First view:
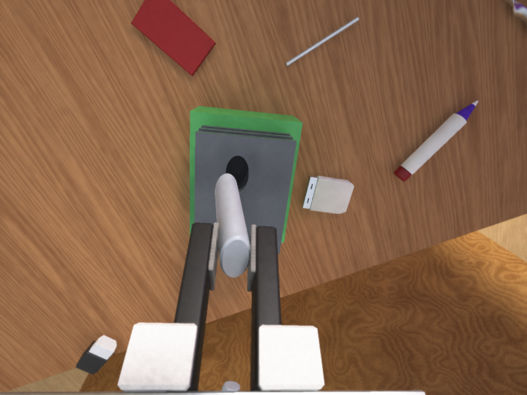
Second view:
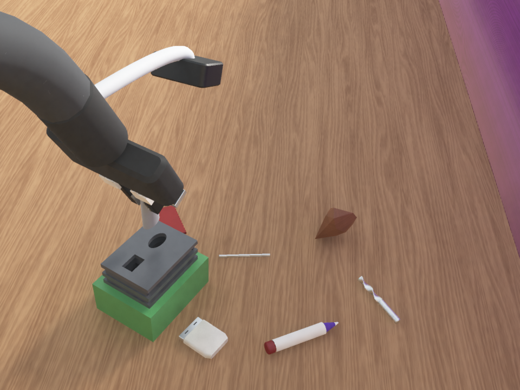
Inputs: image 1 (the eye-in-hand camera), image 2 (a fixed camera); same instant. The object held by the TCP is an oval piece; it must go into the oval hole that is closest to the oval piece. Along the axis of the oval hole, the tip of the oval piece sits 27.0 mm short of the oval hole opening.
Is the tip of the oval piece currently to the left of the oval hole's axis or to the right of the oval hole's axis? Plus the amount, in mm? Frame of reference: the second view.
left, 5.0 mm
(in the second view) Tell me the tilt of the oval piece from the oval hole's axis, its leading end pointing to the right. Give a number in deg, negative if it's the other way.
0
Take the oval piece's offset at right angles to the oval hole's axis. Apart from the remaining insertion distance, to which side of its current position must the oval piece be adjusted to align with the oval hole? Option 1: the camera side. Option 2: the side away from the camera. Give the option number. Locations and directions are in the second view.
1
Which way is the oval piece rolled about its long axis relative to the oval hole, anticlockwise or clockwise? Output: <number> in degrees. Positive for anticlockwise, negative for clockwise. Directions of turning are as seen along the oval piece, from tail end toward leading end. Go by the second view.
0
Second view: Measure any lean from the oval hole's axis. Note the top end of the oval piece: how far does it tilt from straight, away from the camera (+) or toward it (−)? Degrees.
-12°
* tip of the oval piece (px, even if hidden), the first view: (226, 190)
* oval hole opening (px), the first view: (237, 174)
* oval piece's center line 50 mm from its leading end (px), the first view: (234, 249)
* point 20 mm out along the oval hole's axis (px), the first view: (236, 185)
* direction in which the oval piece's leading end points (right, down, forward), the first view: [-0.18, -0.53, 0.83]
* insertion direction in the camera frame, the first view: [-0.06, -0.39, 0.92]
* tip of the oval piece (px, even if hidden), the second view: (151, 222)
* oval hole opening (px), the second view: (157, 240)
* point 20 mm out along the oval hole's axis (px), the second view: (156, 227)
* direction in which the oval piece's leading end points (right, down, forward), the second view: [-0.09, 0.59, 0.80]
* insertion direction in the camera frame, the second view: [-0.06, 0.74, 0.67]
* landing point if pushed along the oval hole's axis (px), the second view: (152, 239)
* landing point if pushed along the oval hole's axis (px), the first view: (228, 175)
